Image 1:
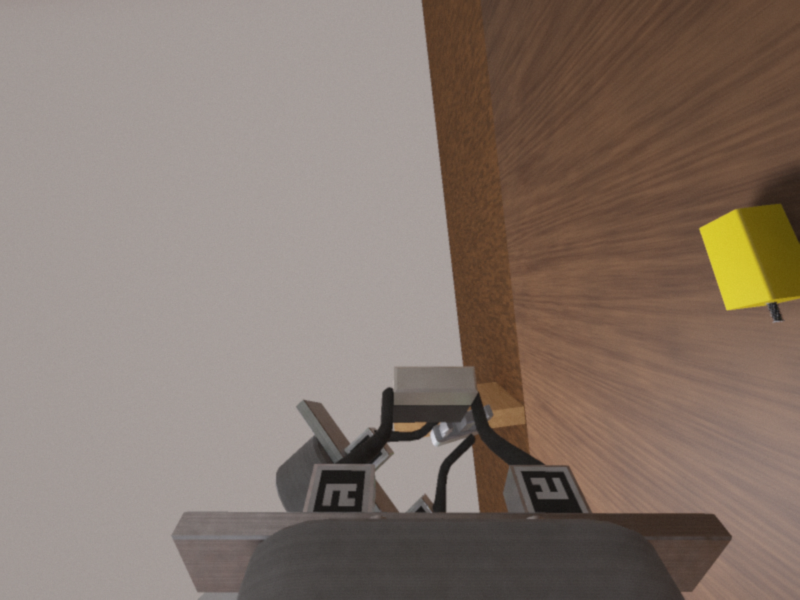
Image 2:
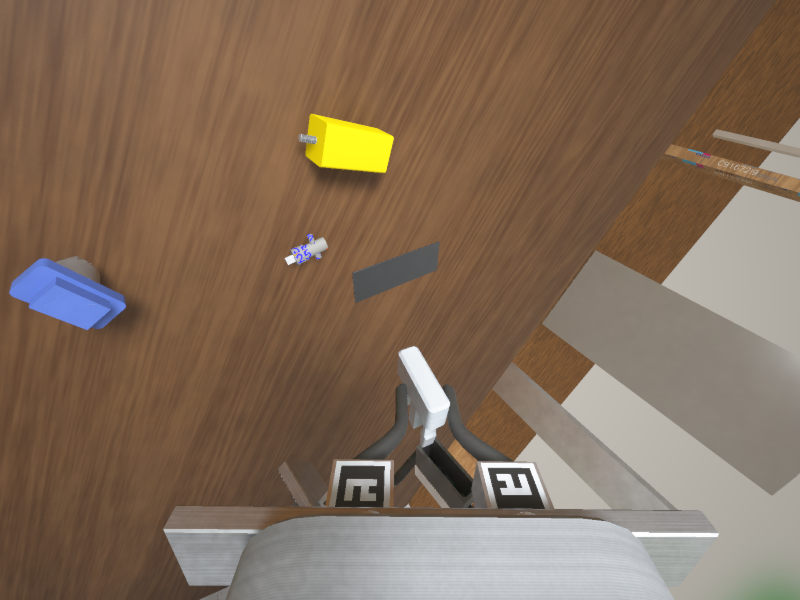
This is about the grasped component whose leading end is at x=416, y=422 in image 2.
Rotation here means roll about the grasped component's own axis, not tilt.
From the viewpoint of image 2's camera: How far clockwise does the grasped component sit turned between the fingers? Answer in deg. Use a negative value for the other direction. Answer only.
-24
